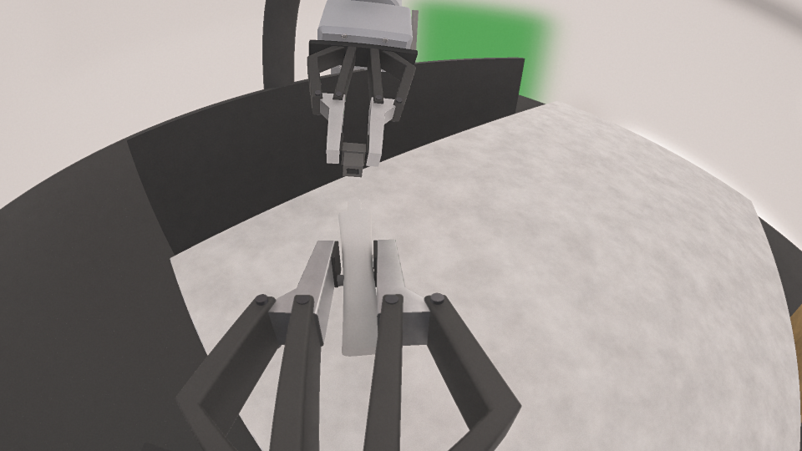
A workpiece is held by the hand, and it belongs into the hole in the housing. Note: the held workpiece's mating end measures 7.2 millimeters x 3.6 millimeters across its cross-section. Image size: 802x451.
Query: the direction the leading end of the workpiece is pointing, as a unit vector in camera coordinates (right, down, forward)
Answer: [-0.13, -0.74, 0.66]
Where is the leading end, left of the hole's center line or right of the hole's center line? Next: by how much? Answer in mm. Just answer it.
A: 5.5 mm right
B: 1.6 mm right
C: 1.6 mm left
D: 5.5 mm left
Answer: B
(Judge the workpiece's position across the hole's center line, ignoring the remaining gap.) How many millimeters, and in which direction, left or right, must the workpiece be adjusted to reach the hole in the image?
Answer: 1.6 mm, left
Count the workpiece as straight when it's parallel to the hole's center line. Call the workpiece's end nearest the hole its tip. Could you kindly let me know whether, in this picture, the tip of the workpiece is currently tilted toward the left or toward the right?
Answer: The tip is tilted toward the left.
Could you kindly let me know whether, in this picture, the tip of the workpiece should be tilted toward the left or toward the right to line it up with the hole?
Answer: The tip should be tilted toward the right.
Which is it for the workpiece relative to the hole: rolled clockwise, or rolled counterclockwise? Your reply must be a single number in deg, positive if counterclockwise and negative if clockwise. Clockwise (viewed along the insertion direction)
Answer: 9
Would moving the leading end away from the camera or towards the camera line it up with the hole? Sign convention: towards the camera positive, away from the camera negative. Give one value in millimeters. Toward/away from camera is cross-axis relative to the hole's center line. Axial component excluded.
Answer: -4.0
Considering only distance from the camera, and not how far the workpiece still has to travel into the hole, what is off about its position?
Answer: It is too close to the camera
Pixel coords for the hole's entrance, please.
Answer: (352,171)
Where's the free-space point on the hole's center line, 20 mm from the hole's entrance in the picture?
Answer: (351,192)
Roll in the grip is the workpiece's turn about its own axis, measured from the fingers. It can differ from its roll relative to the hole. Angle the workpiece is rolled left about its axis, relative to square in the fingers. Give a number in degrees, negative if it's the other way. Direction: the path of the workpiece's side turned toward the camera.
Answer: 0
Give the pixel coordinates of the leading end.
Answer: (354,198)
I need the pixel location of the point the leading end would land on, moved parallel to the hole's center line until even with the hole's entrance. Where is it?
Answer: (355,166)
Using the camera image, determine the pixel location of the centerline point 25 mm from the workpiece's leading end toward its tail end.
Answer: (355,233)
